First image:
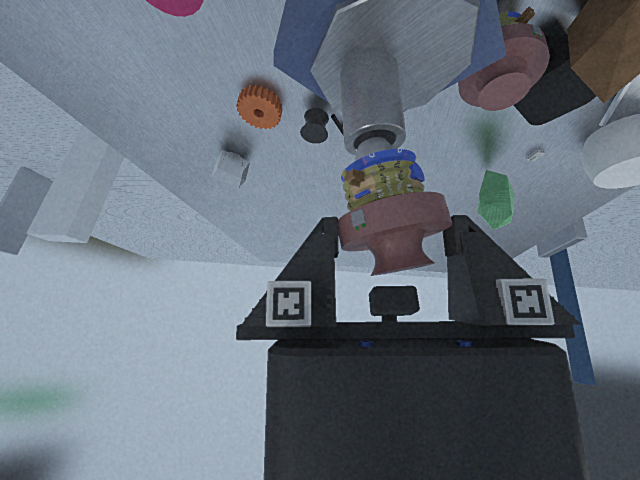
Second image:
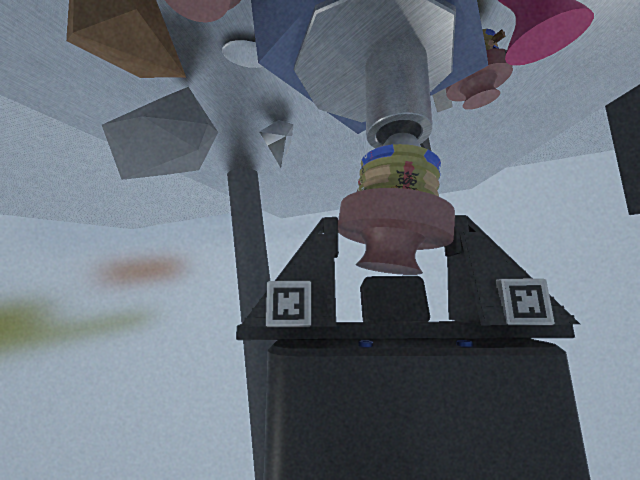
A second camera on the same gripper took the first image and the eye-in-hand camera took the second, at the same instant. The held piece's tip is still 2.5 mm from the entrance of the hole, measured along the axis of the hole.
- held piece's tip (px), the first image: (371, 145)
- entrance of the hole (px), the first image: (374, 142)
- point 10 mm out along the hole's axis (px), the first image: (376, 161)
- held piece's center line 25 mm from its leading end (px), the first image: (383, 192)
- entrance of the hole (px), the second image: (398, 134)
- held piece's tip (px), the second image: (401, 141)
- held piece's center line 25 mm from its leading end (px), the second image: (396, 189)
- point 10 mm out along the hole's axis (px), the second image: (399, 153)
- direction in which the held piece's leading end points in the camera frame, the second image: [0.16, -0.96, 0.21]
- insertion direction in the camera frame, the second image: [0.02, -0.97, 0.22]
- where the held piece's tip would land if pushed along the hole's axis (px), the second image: (401, 137)
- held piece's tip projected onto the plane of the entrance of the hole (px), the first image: (371, 141)
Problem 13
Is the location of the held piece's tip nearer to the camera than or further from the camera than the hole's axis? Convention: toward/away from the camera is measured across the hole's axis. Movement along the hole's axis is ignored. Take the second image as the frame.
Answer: further
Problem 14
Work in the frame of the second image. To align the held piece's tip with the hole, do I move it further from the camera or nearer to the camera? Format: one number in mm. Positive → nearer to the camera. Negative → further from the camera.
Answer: 2.2
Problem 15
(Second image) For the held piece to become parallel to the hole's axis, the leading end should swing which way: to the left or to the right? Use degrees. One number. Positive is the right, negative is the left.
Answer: -8
